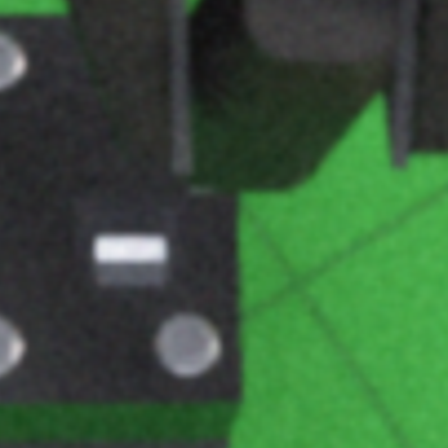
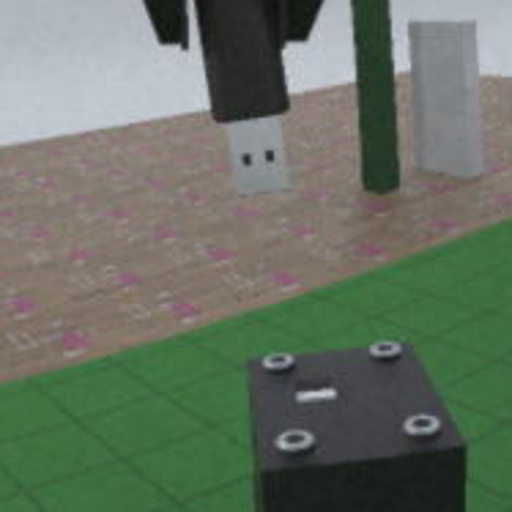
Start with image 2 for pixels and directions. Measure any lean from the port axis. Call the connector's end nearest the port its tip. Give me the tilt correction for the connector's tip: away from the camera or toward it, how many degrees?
Away from the camera, 2.0°

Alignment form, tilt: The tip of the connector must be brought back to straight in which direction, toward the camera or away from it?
The tip must be brought back 2.0° away from the camera.

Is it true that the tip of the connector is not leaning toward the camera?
No

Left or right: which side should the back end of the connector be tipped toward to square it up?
Right

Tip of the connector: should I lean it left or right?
Left.

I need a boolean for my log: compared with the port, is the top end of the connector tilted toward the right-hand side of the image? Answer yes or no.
no

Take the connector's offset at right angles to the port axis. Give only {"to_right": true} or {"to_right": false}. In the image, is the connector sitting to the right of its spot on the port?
{"to_right": false}

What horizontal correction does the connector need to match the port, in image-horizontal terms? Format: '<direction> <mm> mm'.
right 6.5 mm
